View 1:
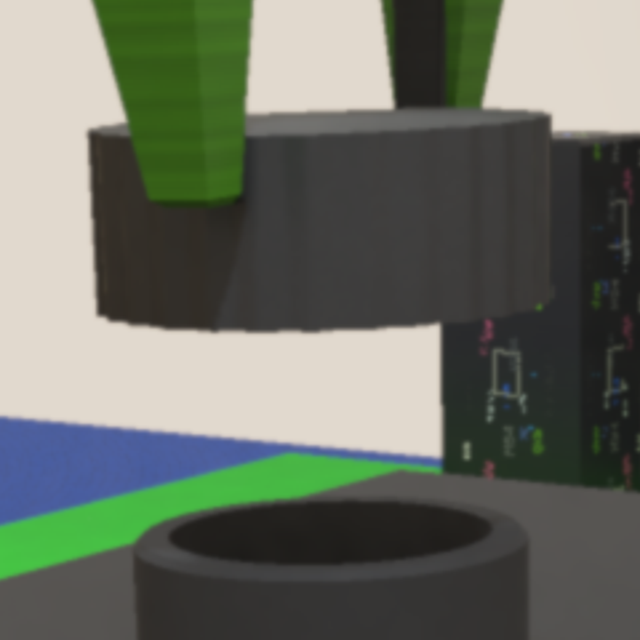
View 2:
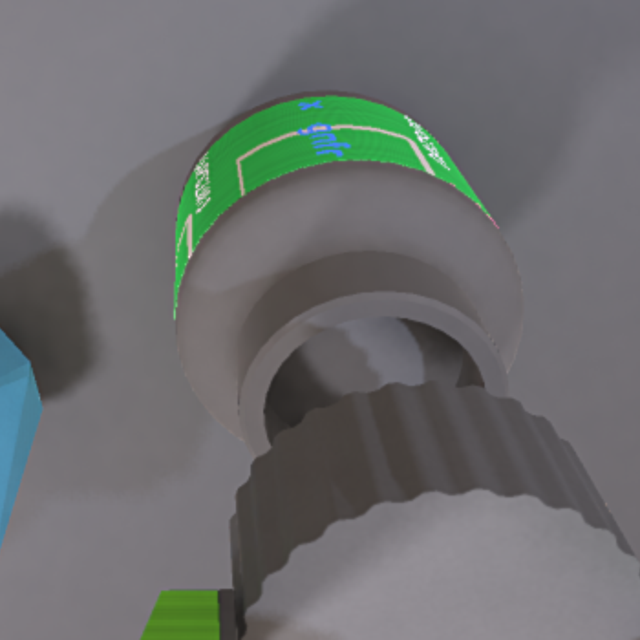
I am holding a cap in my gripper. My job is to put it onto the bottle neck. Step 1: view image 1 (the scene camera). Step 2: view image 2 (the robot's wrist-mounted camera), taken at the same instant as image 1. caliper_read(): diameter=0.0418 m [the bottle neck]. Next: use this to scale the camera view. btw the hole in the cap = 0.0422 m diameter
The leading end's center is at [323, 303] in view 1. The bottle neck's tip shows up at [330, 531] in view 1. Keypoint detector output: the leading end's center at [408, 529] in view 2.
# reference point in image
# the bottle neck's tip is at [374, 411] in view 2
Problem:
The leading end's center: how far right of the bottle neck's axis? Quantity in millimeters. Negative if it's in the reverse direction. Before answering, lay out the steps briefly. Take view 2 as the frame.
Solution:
Leading end at [408, 529], bottle neck at [374, 411]
Gap along the axis ≈ 23.7 mm
Pushed straight on, it lands at [373, 412]
Its miss has a component of 1.1 px left
Scale that way ≈ 6.53 px/mm
Offset = 1.1 / 6.53 = 0.2 mm
Answer: -0.2
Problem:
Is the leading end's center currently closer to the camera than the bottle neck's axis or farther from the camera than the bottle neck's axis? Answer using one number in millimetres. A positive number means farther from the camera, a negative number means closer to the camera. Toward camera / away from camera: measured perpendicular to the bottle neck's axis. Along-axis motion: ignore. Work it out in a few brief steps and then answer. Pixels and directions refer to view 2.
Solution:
View 2: leading end at [408, 529], bottle neck at [374, 411]
View 1: leading end at [323, 303], bottle neck at [330, 531]
Let g be the gap along the axis, d the offset away from view 2's camera, and s the offset to the right in view 2
s ≈ -0.2 mm
In view 2 it looks 15.2 mm out along the axis: 0.64 g + 0.77 d = 15.2
In view 1 it looks 23.3 mm out along the axis: 0.98 g + 0.02 d - 0.19 s = 23.3
Solving: g = 23.7 mm, d = 0.0 mm
Answer: 0.0
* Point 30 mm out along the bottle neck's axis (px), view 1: [322, 242]
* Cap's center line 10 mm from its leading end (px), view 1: [320, 204]
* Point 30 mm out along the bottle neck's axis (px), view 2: [421, 567]
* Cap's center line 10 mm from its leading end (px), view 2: [427, 592]
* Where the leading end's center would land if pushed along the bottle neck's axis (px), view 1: [329, 530]
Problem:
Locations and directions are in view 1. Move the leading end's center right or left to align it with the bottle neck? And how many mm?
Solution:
0.1 mm right
